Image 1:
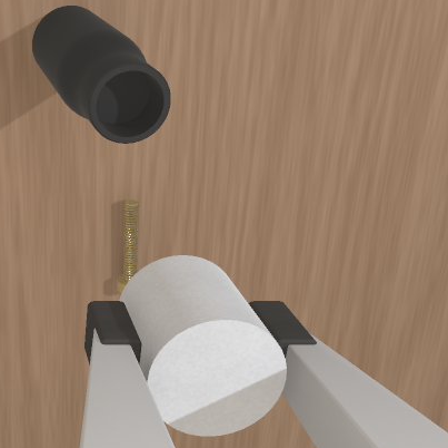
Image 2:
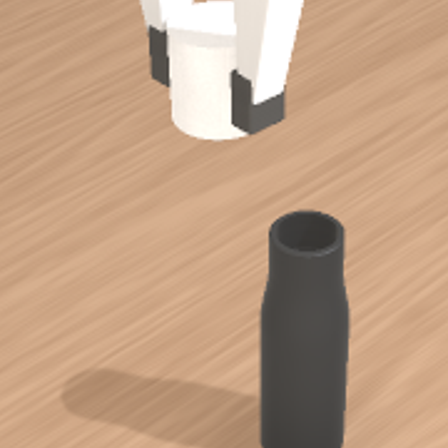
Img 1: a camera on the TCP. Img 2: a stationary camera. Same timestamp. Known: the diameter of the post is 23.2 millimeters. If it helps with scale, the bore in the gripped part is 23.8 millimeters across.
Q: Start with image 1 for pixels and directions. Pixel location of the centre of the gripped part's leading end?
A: (176, 307)
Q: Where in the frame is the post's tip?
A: (130, 104)
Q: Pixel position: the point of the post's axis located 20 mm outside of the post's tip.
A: (151, 125)
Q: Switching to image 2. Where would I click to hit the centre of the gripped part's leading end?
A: (220, 115)
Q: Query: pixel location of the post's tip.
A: (307, 232)
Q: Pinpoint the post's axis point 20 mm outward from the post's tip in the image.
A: (308, 178)
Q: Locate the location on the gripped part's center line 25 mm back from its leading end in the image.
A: (217, 31)
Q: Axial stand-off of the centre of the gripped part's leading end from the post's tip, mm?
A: 55.1 mm
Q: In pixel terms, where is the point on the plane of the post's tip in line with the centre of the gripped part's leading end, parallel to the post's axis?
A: (223, 272)
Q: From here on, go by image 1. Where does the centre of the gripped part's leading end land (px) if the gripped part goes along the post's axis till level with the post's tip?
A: (114, 209)
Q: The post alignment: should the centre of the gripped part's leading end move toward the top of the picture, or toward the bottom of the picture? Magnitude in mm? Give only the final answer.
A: Up, 31.7 mm
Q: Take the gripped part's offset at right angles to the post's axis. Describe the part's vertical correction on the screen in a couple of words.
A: Move it up
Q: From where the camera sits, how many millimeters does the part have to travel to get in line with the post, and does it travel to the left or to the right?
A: 1.6 mm, to the right
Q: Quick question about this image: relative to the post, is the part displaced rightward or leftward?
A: It's displaced leftward.
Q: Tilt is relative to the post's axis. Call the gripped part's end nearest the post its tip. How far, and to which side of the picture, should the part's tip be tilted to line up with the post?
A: 2.7° to the left
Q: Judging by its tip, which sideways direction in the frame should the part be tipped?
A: Left
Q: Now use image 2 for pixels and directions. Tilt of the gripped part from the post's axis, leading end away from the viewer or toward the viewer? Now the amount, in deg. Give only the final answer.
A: Toward, 2.7°
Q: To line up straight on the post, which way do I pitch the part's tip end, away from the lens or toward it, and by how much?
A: Away from the lens, 2.7°
